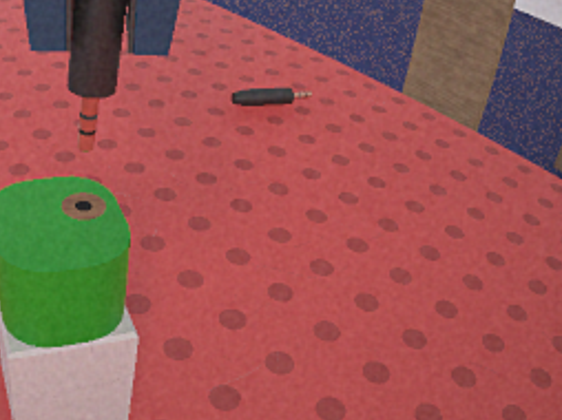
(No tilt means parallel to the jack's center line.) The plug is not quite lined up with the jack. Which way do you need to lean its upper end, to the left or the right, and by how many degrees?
To the left, 4°

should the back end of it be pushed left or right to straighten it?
left
